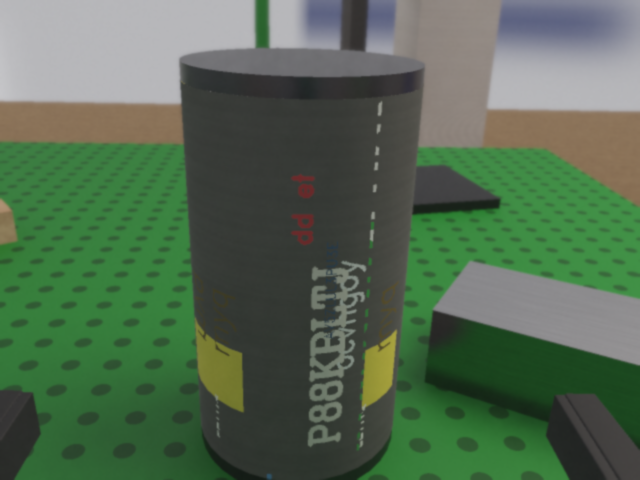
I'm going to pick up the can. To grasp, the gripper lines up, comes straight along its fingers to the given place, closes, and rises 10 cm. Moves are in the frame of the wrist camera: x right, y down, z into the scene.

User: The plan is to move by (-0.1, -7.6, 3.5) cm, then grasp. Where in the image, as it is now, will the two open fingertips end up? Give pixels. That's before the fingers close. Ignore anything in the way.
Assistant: (96, 78) and (493, 88)

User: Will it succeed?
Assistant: Yes.

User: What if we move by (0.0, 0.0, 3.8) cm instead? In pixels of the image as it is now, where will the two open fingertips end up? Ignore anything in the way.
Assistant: (106, 370) and (494, 373)

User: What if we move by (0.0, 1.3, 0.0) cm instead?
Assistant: (38, 476) and (549, 477)

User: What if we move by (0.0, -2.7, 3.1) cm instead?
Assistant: (96, 269) and (502, 274)

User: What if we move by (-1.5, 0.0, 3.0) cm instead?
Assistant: (32, 377) and (444, 380)

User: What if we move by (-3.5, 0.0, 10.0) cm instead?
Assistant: (71, 333) and (353, 336)
